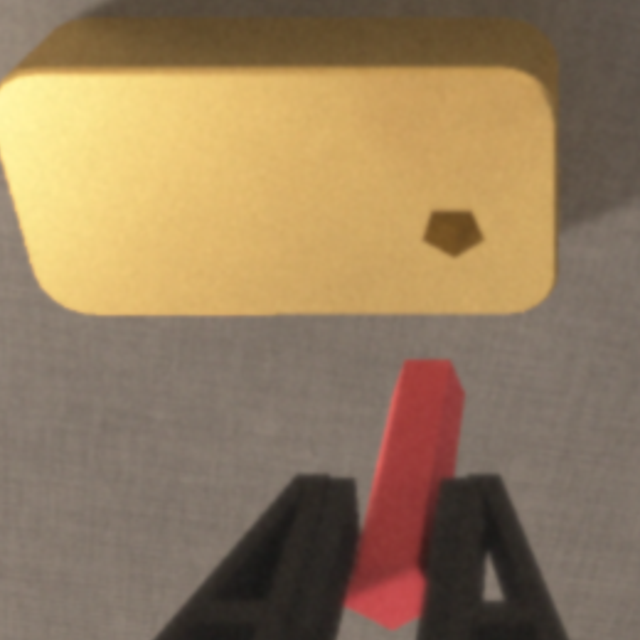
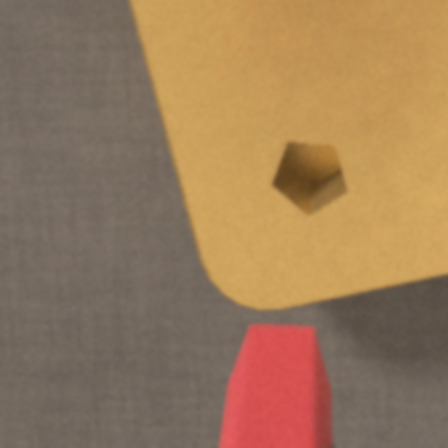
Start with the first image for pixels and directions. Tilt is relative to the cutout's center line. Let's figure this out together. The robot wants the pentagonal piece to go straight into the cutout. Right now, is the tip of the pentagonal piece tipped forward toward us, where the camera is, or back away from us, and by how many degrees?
Back away from us, 5 degrees.
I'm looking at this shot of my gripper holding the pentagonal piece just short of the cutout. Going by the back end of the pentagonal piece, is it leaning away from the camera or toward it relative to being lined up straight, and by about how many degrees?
Toward the camera, 5°
